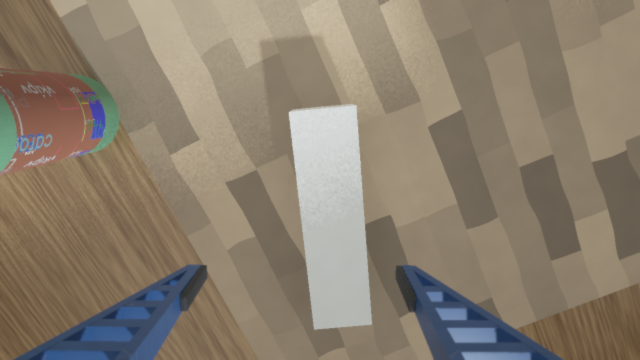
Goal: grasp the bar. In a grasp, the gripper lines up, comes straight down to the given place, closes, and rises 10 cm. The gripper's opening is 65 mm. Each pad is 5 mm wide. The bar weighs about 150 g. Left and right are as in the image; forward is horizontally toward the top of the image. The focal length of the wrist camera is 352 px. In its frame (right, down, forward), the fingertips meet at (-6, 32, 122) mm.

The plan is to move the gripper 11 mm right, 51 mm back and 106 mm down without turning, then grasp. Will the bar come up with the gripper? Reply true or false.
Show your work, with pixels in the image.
Open fingertips: (278, 263) and (375, 264)
Their height above the table: 12 mm
Way in: clear.
The fingers overlap it by 20 mm from their tips.
Width at the pads: 36 mm
Once gripped, the pads press on it head-on.
Weight: about 150 g
Center of mass: (332, 217), 35 mm horizontally from the middle of where it's gripped
The pads can hold that.
Answer: true

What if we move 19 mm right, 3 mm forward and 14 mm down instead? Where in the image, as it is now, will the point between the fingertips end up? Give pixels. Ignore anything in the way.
(353, 247)

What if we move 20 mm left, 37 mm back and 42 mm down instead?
(265, 299)

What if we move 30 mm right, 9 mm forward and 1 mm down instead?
(389, 246)

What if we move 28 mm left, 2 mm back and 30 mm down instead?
(241, 241)

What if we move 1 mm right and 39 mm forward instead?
(303, 158)

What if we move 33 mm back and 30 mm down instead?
(305, 305)

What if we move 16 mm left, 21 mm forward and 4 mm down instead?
(255, 211)
